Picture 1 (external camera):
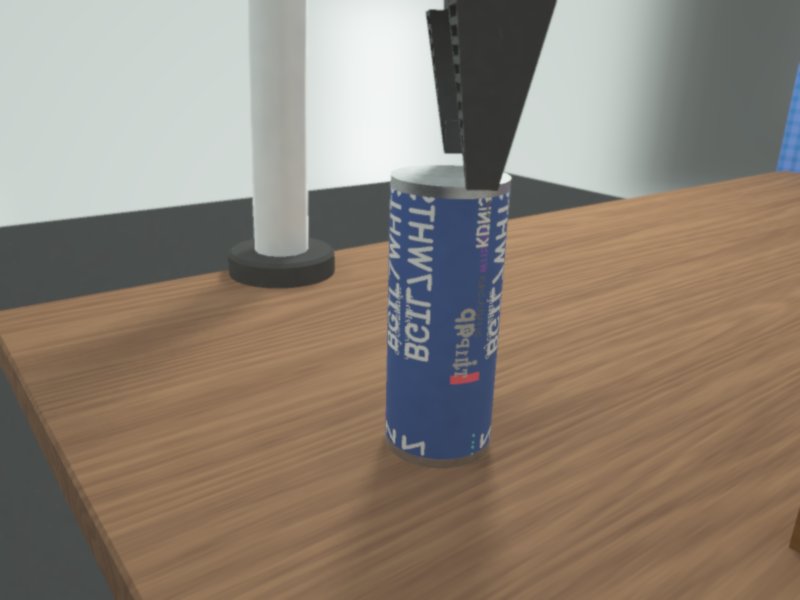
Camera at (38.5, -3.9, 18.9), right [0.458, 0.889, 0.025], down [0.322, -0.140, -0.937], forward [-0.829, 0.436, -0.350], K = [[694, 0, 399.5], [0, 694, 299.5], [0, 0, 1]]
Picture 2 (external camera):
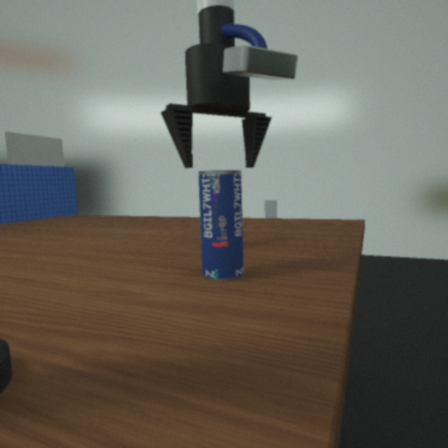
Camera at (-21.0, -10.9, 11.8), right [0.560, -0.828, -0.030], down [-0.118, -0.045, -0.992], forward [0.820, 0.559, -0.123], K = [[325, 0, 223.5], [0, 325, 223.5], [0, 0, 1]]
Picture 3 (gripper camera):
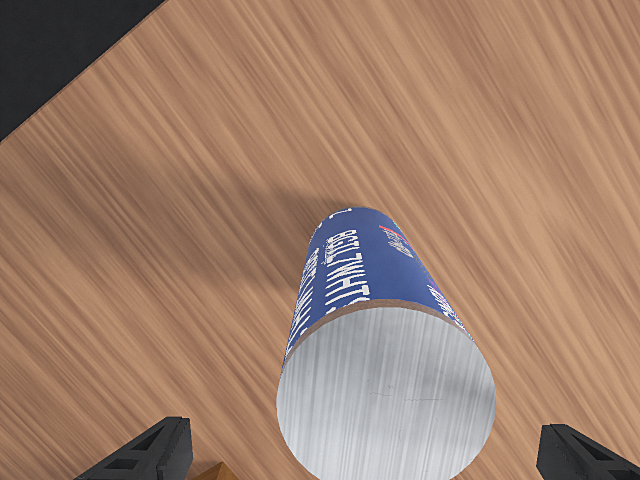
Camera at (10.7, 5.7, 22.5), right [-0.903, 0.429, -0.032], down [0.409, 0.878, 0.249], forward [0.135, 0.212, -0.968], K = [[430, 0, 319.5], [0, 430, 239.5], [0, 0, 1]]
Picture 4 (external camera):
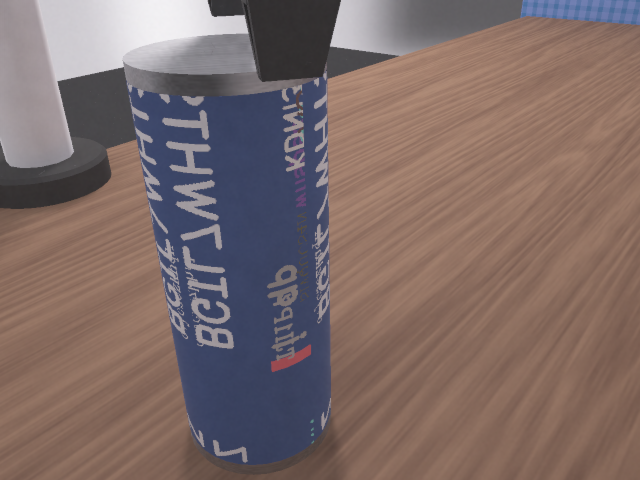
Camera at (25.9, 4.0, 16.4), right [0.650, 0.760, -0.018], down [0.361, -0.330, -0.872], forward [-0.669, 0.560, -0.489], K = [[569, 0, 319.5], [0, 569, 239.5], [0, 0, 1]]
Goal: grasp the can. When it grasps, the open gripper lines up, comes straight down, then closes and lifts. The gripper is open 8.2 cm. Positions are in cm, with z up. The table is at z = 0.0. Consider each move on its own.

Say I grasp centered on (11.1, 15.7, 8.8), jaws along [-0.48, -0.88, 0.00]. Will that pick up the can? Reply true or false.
false

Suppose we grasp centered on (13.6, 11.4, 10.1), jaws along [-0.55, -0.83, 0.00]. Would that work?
Yes.

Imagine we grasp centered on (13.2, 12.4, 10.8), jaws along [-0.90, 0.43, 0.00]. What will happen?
It's held firmly, and lifts cleanly.

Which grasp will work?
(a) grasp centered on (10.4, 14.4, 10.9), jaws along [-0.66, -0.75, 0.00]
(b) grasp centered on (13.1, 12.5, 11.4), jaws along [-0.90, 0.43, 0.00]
(b)

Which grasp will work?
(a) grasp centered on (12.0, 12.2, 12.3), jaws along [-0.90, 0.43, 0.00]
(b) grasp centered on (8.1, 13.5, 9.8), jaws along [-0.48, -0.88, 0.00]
(a)

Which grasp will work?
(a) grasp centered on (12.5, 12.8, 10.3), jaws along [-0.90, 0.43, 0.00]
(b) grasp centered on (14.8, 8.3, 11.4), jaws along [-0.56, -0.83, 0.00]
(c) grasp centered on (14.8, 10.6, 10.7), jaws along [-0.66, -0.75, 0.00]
(a)

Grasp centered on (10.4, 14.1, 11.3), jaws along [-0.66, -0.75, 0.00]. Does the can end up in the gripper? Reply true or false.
false

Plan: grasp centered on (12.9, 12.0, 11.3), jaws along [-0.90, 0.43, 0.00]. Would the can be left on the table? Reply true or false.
false
